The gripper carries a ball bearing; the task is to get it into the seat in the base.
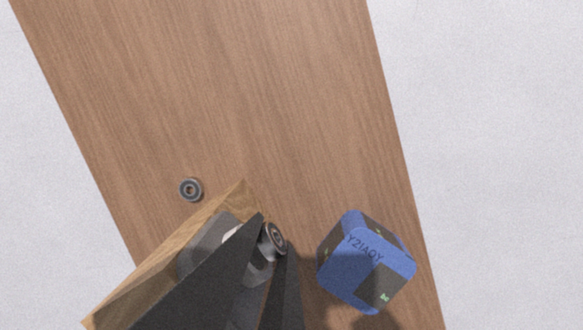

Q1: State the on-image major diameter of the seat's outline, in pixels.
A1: 40 px
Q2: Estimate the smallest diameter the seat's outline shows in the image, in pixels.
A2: 18 px
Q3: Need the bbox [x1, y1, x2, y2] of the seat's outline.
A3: [242, 232, 266, 269]
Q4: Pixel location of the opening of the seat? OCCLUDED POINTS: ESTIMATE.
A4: [255, 250]
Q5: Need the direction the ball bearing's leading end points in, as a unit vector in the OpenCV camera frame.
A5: [-0.84, 0.51, 0.17]
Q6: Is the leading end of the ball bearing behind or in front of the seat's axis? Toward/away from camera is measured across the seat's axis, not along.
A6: Behind
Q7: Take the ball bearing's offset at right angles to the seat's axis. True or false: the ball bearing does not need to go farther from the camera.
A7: True
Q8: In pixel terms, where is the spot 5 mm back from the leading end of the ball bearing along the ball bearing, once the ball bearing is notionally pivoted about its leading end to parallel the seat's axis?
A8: [273, 238]
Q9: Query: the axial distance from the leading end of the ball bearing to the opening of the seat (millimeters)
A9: 4.9 mm
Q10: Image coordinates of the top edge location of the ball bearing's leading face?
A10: [256, 226]
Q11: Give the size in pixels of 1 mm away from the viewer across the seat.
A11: 0.9
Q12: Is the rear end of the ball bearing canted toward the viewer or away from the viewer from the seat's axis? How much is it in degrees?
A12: Away, 1°
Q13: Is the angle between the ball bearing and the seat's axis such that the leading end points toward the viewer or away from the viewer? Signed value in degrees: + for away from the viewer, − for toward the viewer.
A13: -1
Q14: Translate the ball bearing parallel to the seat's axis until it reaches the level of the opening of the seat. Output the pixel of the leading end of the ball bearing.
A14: [257, 248]
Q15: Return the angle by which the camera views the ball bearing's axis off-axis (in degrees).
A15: 68°
